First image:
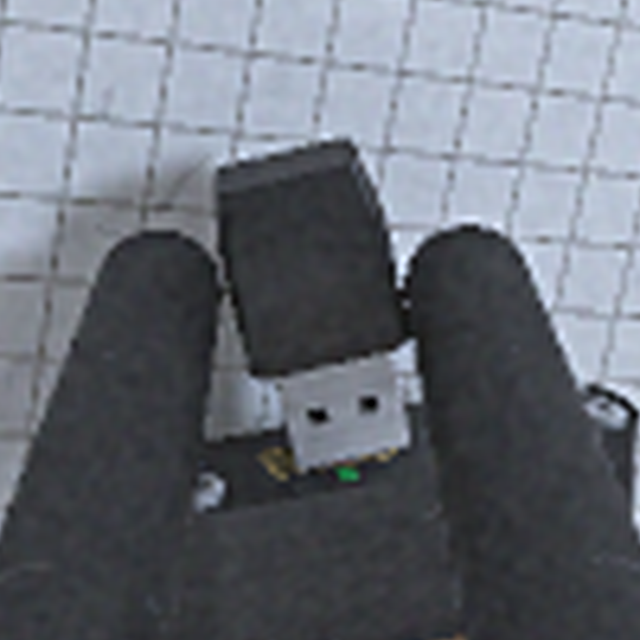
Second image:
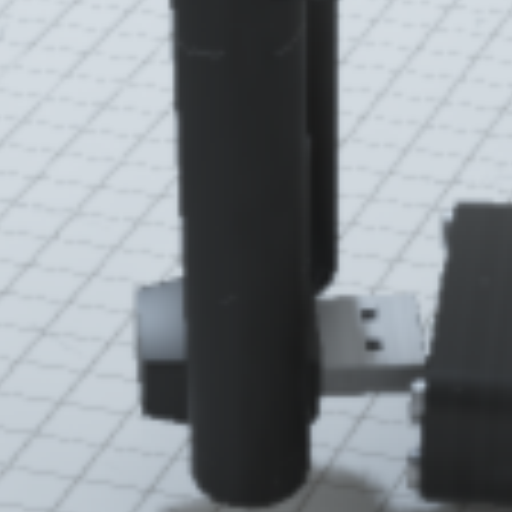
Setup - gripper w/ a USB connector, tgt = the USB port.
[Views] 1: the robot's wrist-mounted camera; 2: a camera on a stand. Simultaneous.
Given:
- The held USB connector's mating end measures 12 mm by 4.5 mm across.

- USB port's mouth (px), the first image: (327, 453)
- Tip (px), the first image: (352, 448)
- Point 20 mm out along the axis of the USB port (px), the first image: (325, 274)
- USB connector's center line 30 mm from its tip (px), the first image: (289, 182)
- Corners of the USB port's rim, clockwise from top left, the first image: (262, 453), (373, 433), (392, 453), (278, 474)
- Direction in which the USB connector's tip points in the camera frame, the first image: [0.21, 0.91, 0.36]
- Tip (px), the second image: (420, 343)
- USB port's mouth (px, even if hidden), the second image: (432, 375)
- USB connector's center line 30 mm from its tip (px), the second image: (155, 352)
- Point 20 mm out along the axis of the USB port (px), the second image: (256, 364)
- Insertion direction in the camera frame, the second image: [0.99, 0.08, -0.12]
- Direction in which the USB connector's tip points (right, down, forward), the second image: [1.00, -0.04, 0.05]
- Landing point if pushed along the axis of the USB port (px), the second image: (435, 344)
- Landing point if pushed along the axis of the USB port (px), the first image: (352, 462)
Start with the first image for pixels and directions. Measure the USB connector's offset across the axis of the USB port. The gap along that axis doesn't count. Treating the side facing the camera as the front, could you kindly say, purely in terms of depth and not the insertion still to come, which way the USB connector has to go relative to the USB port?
Toward the back
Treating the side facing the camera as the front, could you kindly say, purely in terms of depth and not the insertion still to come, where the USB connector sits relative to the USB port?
In front of it
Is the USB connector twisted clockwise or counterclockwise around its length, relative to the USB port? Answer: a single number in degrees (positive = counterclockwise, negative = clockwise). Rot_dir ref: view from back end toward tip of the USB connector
-16
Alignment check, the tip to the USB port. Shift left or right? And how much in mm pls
Left, 3 mm
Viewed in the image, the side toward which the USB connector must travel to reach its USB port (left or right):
Left
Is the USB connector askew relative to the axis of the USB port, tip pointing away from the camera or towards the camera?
Away
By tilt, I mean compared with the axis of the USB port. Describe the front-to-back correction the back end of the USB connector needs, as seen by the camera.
Leaning away from the camera
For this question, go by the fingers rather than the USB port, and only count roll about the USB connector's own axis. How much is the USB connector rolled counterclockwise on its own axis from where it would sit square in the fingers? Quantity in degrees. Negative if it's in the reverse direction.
5
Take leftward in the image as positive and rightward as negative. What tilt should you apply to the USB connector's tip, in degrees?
11°
